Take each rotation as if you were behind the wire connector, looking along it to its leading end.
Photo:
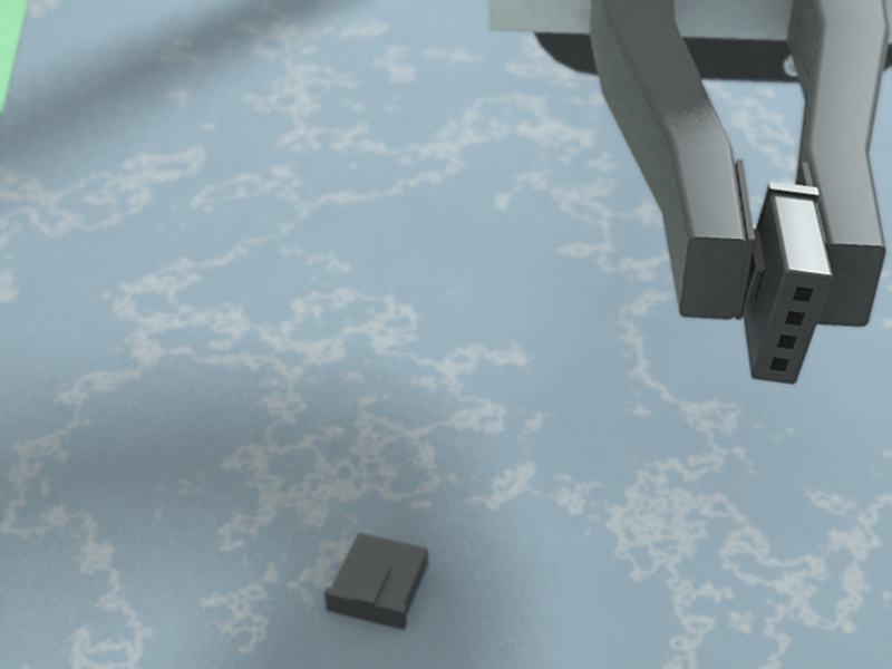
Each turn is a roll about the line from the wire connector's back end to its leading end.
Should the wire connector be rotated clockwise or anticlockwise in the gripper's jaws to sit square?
Clockwise

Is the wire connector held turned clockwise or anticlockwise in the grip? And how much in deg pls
Anticlockwise, 6 degrees
